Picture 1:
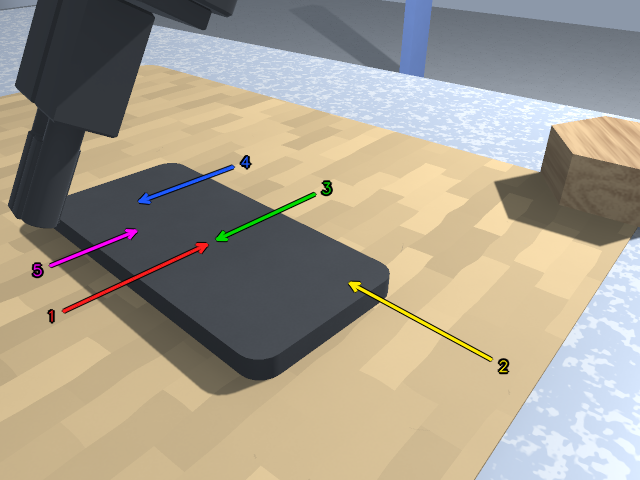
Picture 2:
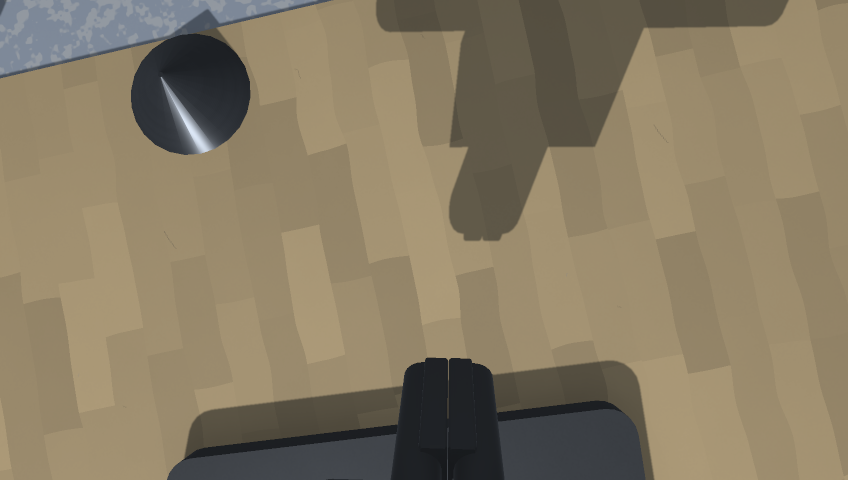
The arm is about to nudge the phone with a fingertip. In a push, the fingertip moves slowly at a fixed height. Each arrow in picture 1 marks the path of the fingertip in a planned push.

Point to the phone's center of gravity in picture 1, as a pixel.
[204, 243]

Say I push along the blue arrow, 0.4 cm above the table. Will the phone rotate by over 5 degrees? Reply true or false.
true
